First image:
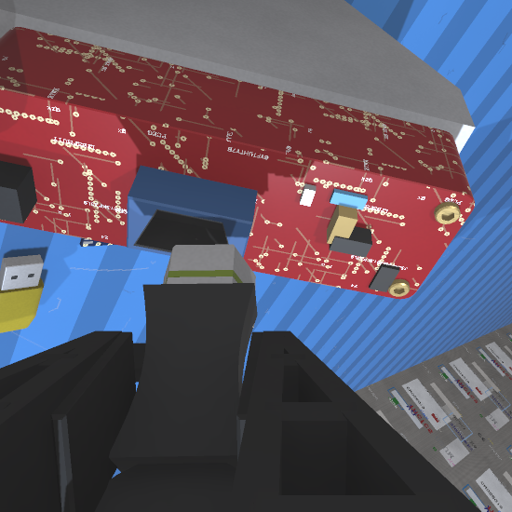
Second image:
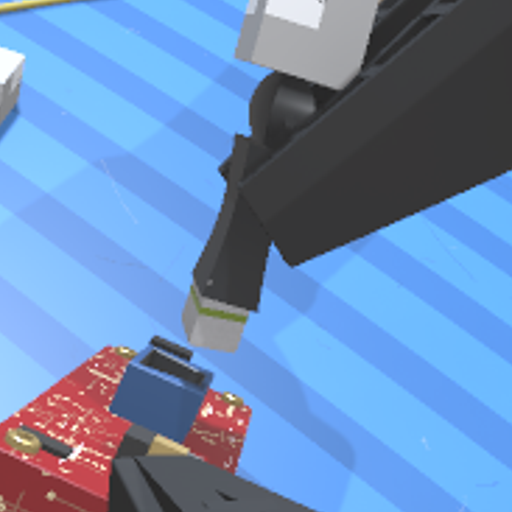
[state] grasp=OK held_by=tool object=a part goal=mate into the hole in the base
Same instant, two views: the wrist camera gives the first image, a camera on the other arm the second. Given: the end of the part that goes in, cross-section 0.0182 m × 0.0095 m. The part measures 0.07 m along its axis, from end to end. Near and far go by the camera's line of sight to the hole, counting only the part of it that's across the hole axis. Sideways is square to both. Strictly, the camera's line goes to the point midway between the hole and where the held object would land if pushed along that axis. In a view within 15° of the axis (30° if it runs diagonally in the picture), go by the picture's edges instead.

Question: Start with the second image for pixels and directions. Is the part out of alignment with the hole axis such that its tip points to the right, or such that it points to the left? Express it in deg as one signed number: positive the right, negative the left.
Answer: 4.2
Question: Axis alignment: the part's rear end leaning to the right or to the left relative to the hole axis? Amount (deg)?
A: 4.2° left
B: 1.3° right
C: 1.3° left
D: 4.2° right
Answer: A
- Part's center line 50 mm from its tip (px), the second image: (288, 79)
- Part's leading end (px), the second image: (207, 338)
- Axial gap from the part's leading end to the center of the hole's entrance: 8 mm
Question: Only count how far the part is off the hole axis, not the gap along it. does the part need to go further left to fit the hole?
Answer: yes
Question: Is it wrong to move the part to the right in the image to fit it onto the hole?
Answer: Yes
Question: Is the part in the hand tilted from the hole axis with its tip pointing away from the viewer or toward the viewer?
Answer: Away
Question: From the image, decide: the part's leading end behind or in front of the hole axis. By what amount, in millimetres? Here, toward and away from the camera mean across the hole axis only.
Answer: In front, 5 mm
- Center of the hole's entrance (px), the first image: (187, 236)
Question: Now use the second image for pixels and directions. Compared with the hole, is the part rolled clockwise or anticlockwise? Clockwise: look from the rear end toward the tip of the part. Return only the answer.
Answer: Anticlockwise
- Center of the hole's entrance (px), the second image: (174, 367)
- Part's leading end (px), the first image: (207, 259)
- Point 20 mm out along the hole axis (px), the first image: (165, 315)
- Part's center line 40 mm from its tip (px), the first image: (182, 487)
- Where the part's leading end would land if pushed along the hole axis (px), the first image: (214, 228)
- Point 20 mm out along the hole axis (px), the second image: (214, 271)
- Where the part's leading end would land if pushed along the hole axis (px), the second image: (190, 379)
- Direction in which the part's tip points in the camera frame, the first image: [-0.02, -0.77, 0.64]
